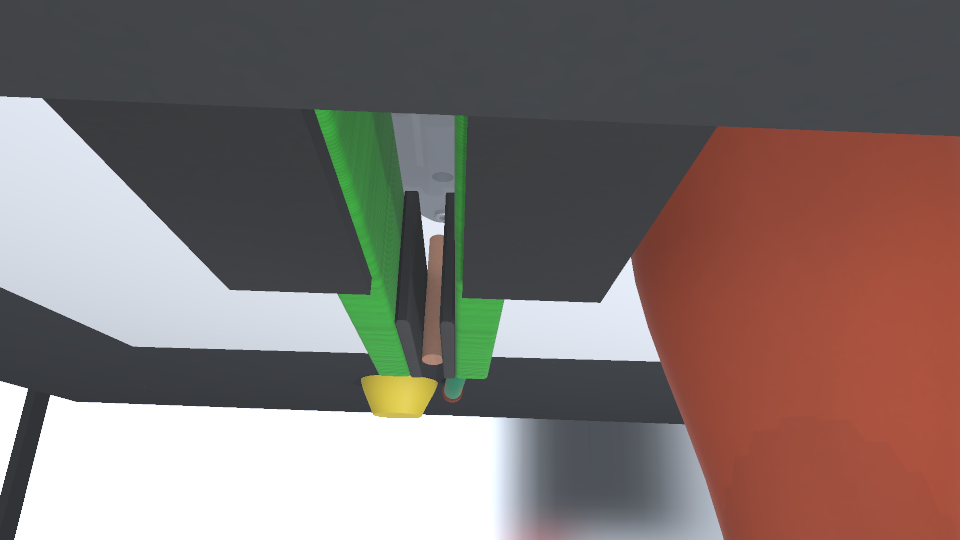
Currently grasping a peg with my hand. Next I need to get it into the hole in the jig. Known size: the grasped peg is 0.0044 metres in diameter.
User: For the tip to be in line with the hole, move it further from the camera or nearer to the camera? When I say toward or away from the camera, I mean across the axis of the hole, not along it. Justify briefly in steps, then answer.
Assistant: Tip at (439, 240), hole at (442, 177)
Gap along the axis ≈ 11.9 mm
Pushed straight in, it lands at (441, 193)
Its miss has a component of 16.2 px further from the camera
Scale that way ≈ 2.02 px/mm
Offset = 16.2 / 2.02 = 8.0 mm
Final answer: nearer
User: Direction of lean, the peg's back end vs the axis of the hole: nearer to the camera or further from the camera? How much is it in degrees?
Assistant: 16° nearer
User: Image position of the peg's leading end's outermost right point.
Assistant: (449, 241)
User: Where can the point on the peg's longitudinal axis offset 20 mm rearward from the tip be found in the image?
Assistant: (435, 315)
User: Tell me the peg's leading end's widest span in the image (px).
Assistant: 19
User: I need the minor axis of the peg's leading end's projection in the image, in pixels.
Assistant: 12
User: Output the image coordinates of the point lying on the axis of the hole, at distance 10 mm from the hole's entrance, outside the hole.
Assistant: (440, 218)
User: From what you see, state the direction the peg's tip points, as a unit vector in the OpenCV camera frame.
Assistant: [0.00, -0.81, 0.59]
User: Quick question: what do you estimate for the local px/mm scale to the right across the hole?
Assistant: 4.5
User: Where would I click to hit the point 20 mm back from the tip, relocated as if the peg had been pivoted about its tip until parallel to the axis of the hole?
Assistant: (435, 326)
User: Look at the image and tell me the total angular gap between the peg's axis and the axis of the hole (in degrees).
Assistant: 16
